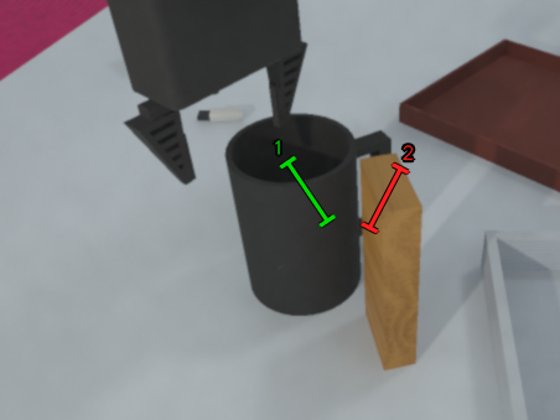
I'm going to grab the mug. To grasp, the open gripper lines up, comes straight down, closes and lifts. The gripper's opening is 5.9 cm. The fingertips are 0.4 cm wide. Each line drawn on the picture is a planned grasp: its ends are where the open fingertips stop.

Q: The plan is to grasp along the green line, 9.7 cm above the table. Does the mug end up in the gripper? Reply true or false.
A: true
